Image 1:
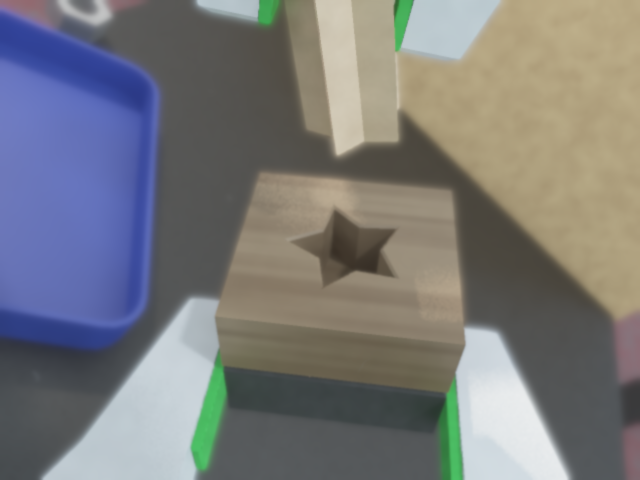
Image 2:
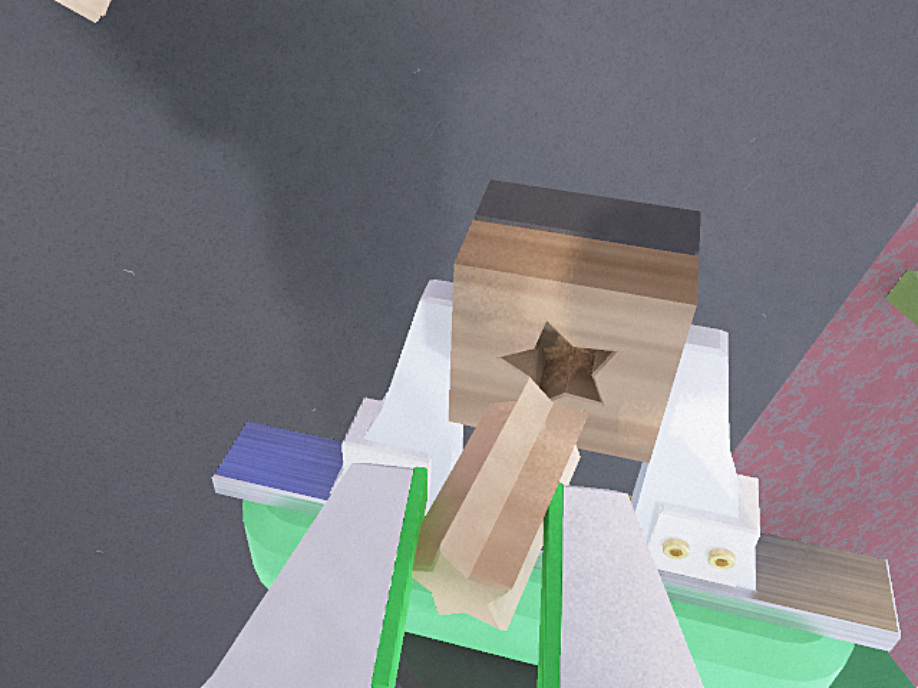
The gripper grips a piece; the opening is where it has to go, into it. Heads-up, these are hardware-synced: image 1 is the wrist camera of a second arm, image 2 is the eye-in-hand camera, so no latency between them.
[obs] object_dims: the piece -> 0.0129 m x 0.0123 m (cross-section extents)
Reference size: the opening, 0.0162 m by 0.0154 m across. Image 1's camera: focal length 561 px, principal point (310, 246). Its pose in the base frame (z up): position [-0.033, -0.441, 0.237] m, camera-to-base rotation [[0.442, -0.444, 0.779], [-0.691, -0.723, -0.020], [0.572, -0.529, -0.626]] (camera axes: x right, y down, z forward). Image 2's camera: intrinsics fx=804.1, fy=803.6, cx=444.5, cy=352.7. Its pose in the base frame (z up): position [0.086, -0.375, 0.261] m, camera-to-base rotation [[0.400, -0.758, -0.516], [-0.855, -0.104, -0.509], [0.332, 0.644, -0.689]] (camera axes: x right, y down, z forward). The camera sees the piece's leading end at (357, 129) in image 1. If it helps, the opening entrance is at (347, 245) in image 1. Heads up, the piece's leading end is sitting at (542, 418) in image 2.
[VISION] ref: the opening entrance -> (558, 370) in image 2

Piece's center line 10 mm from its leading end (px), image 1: (349, 57)
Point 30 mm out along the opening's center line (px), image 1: (366, 42)
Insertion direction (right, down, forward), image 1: [-0.02, 0.71, 0.70]
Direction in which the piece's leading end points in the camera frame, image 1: [0.14, 0.72, 0.68]
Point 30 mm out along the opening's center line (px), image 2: (518, 543)
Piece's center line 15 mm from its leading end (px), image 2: (497, 509)
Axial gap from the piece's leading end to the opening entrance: 16 mm
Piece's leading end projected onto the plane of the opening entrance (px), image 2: (561, 338)
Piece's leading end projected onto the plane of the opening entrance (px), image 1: (348, 218)
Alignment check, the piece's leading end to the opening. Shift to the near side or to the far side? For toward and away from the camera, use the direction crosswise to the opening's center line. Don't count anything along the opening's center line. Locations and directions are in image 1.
Near side
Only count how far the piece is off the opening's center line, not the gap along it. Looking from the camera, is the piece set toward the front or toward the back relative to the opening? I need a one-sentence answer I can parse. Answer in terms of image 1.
It is set toward the back.
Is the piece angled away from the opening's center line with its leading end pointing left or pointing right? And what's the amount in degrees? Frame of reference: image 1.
Right, 9.6°
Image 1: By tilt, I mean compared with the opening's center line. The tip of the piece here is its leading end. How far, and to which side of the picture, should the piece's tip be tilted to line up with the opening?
9.6° to the left
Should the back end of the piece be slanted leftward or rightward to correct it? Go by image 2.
It should be slanted rightward.
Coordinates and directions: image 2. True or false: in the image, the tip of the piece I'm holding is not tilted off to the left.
True
